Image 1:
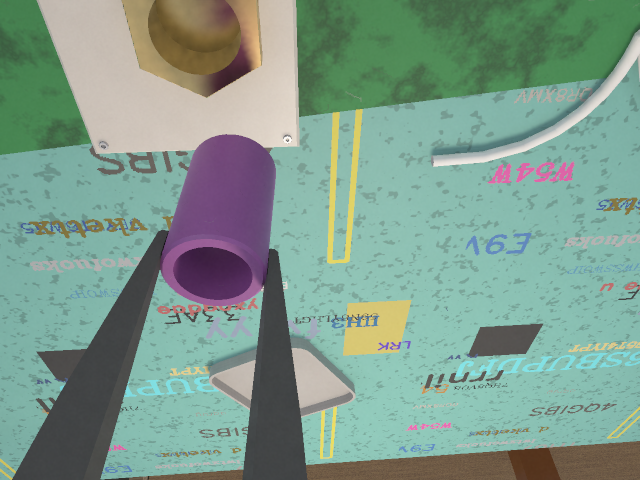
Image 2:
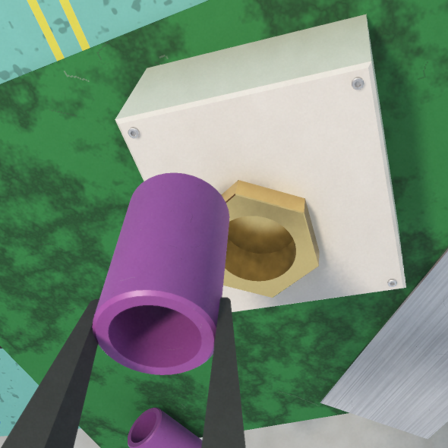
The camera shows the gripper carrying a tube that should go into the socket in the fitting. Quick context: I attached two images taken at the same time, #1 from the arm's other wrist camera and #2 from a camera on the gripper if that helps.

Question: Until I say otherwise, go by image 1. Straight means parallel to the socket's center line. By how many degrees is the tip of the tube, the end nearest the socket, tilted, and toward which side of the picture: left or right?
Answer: 4° to the right

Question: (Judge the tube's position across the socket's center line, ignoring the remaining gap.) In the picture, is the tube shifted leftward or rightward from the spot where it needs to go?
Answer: It's shifted rightward.

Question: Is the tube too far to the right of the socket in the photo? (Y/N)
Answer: Y

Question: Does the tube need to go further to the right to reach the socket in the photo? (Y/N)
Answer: N

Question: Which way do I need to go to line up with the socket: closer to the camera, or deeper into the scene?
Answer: Closer to the camera.

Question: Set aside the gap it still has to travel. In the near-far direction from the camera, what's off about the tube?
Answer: It's too far from the camera.
